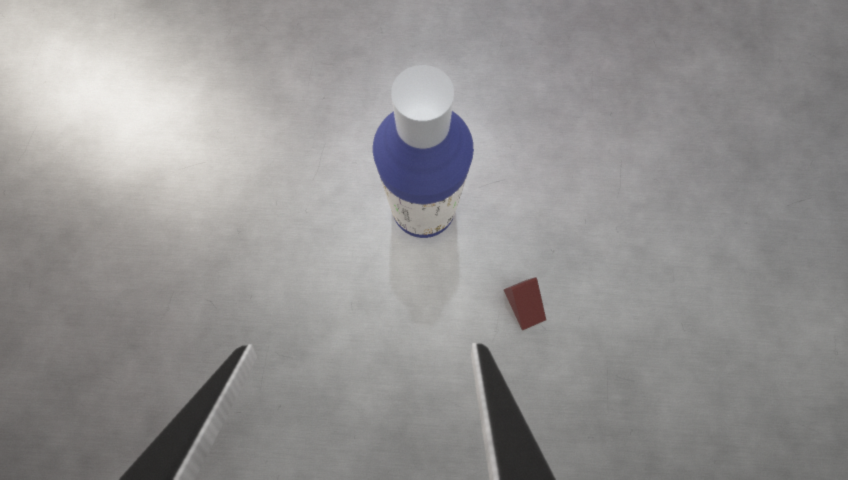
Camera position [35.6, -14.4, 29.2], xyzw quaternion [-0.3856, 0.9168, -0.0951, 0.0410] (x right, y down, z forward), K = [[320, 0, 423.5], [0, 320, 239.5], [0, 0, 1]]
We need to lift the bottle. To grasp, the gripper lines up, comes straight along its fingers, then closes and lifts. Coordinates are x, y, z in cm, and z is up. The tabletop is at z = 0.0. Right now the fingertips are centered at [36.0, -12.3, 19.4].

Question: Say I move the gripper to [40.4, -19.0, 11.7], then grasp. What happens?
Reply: It slips out as the fingers close.
